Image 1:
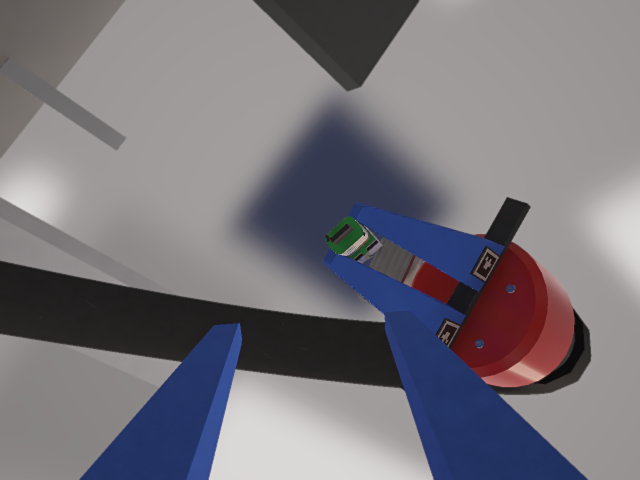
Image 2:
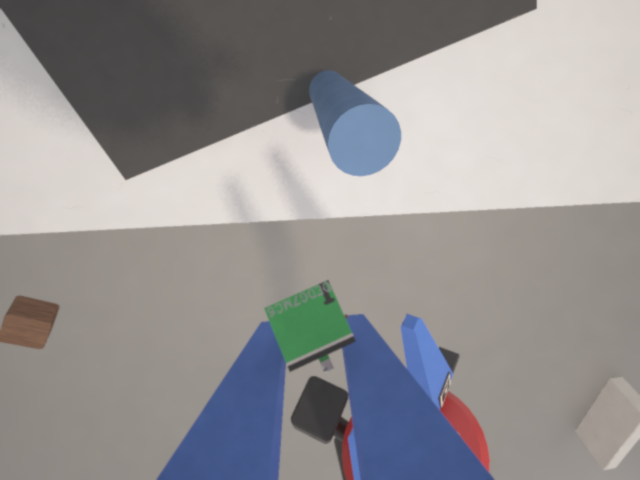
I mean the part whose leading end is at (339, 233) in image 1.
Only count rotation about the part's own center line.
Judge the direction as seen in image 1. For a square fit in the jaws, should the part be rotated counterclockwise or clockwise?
Counterclockwise
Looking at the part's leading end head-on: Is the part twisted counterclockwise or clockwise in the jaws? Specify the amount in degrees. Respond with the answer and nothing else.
20° clockwise
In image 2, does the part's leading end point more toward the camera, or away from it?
Away
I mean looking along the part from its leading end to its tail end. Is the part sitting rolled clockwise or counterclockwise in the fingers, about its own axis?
Clockwise
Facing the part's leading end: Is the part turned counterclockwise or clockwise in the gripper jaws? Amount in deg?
20° clockwise
